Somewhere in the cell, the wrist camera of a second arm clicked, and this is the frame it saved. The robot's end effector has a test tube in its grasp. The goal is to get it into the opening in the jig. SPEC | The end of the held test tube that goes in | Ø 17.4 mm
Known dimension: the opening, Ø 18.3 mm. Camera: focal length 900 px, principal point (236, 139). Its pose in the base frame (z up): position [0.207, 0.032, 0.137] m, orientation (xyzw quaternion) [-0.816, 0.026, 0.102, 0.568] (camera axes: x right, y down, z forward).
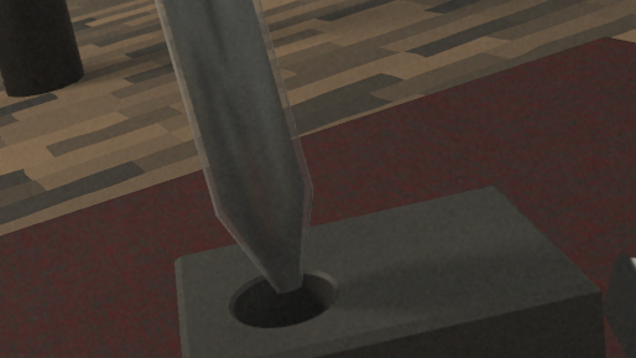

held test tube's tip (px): (289, 288)
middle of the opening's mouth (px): (283, 296)
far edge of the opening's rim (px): (278, 272)
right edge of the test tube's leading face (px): (301, 285)
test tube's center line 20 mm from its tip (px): (257, 177)
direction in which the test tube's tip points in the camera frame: [0.27, 0.96, 0.04]
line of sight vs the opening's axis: 60 degrees
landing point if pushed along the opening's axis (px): (292, 301)
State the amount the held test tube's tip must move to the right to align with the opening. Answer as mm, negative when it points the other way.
-1
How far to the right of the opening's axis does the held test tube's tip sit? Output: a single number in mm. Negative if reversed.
1
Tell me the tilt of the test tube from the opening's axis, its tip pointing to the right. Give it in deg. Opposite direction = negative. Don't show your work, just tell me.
4
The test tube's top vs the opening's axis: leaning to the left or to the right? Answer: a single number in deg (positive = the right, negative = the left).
-4
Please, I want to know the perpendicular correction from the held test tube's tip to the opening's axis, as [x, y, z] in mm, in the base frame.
[-1.5, 2.0, 0.0]
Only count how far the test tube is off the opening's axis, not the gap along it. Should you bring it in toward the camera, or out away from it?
Out away from it
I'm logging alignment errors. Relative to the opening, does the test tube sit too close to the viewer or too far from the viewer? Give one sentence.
It sits too close to the viewer.
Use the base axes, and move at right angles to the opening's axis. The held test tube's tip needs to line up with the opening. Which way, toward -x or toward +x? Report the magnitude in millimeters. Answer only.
2 mm -x
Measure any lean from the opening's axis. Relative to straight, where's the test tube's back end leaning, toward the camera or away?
It's leaning away from the camera.
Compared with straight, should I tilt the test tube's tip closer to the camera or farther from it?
Farther from the camera.
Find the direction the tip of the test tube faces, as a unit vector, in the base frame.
[0.11, -0.28, -0.95]
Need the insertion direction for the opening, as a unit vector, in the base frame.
[0.00, 0.00, -1.00]
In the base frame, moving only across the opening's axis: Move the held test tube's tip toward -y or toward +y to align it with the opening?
+y
